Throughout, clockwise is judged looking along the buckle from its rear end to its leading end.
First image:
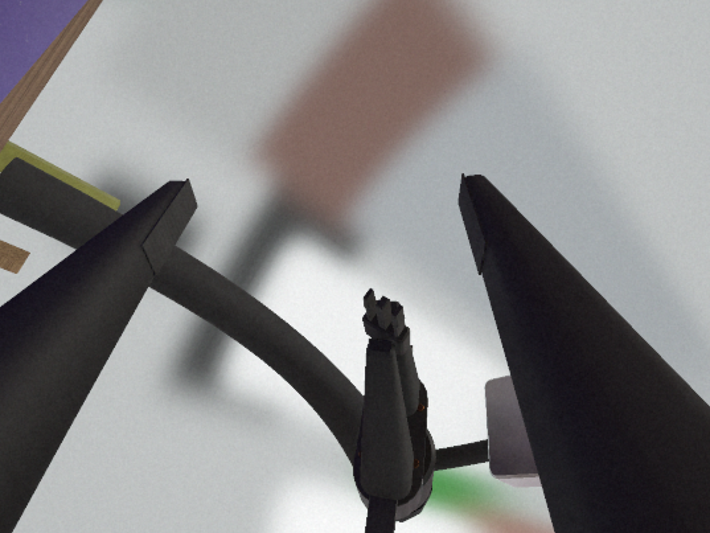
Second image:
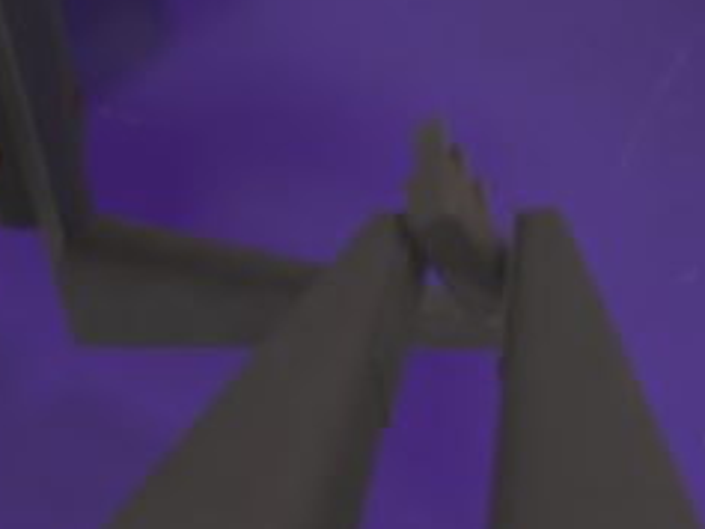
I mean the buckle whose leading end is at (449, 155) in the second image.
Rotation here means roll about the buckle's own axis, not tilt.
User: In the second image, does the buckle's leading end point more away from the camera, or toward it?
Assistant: Away
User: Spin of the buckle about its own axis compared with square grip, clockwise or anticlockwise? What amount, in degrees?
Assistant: Anticlockwise, 26°
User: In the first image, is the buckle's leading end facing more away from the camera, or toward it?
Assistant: Toward
